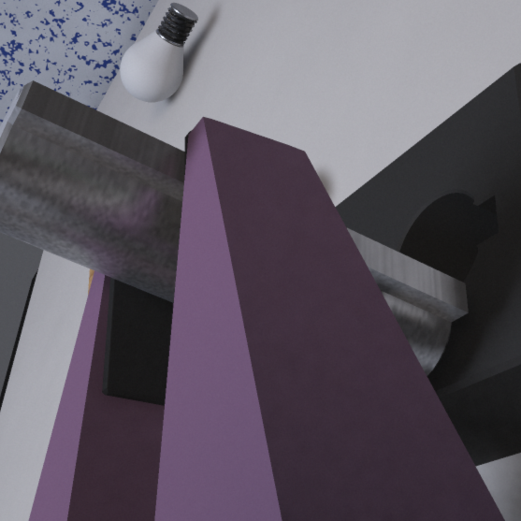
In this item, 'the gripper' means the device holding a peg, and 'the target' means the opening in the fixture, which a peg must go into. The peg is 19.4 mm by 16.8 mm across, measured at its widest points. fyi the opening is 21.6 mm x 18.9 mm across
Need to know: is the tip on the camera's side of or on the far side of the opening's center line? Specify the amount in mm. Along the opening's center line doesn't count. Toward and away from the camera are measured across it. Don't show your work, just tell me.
camera's side, 10 mm
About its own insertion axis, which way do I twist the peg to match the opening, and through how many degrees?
Clockwise, through 2.4 degrees.
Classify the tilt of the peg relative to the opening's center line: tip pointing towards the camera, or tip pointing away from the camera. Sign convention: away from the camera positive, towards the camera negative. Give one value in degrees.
0.2
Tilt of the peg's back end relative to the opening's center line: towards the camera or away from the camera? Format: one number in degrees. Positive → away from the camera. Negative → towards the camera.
-0.2
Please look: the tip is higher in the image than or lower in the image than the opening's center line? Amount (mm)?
lower, 12 mm
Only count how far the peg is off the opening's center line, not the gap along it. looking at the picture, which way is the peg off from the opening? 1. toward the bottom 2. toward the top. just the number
1
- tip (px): (412, 333)
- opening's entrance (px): (434, 249)
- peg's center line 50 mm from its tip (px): (77, 186)
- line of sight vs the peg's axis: 55.4°
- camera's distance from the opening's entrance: 12.3 cm
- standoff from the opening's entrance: 4 mm
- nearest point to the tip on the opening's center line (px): (412, 239)
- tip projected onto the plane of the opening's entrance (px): (435, 343)
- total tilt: 0.2°
